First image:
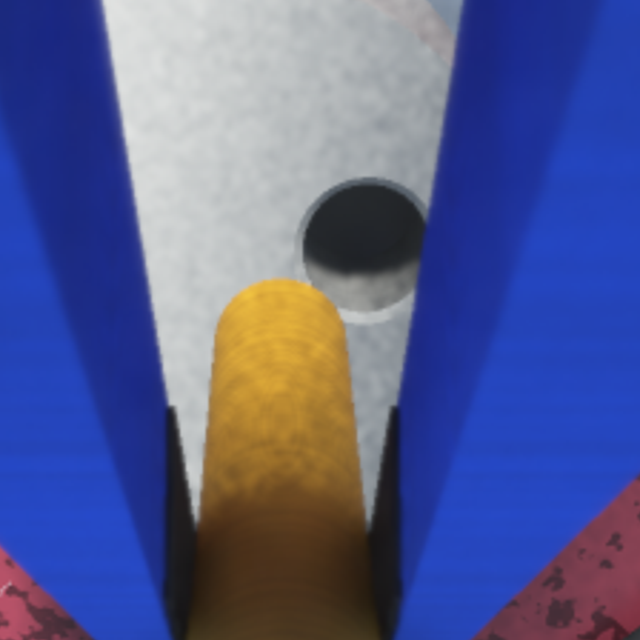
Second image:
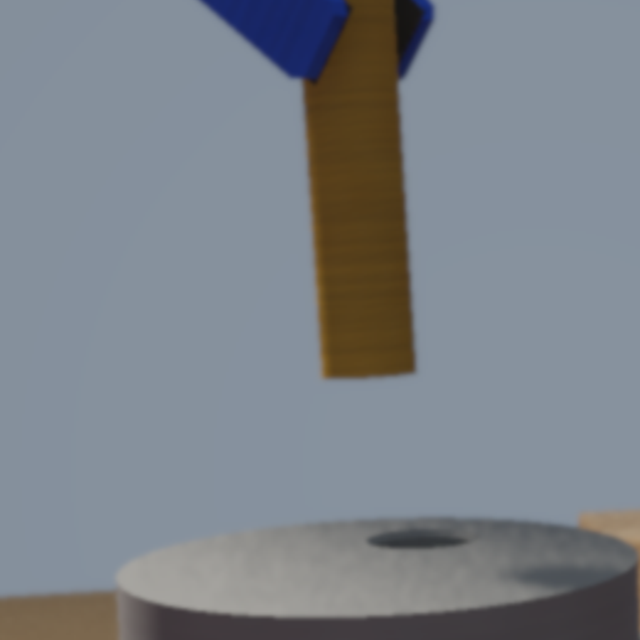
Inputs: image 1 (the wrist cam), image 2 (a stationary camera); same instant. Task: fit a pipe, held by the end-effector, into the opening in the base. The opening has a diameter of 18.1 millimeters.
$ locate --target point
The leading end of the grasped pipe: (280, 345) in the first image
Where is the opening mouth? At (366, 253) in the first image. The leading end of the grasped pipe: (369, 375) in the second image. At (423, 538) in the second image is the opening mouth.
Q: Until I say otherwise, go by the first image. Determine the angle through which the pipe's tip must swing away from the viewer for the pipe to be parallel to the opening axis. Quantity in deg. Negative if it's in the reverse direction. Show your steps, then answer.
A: Tip at (280, 345)
50 mm back along its center line: (282, 539)
If it were straight, that would be at (280, 556)
The difference has a component of 16.8 px toward the viewer
At about 8.98 px/mm, that's 16.8 / 8.98 = 1.9 mm
Its tail end leans asin(1.9 / 50) = 2° that way, so its tip points away from the viewer
=> -2
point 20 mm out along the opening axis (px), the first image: (373, 308)
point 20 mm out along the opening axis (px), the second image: (418, 428)
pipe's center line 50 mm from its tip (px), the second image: (350, 84)
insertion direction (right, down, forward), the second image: [0.03, 0.99, 0.14]
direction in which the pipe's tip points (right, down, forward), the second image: [0.06, 0.99, 0.11]
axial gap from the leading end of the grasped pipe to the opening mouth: 30.8 mm
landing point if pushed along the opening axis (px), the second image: (376, 549)
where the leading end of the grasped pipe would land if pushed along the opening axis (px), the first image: (280, 255)
